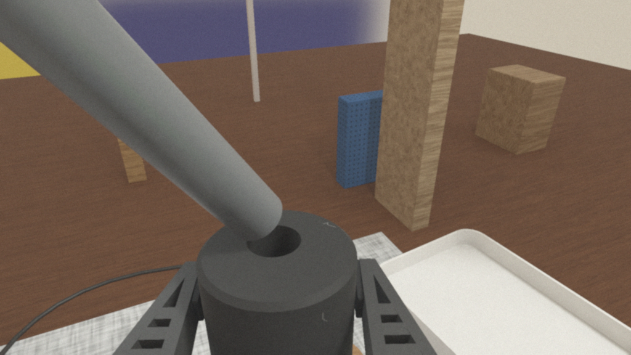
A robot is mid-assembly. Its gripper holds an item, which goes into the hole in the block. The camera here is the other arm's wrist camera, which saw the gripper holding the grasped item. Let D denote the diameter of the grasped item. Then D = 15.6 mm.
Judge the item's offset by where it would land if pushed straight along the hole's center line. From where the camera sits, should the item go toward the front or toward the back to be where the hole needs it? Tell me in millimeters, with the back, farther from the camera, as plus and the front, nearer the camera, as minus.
-1.8 mm

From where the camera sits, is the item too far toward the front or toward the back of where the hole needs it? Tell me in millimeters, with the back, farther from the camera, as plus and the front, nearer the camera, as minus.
+1.8 mm

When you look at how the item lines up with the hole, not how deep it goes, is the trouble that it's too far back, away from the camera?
Yes

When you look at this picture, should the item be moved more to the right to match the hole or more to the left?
right

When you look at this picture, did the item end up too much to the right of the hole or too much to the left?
left

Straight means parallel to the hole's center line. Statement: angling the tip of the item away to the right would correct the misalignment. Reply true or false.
false

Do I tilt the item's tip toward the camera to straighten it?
Yes.

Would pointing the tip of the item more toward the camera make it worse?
No

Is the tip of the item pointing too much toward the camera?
No
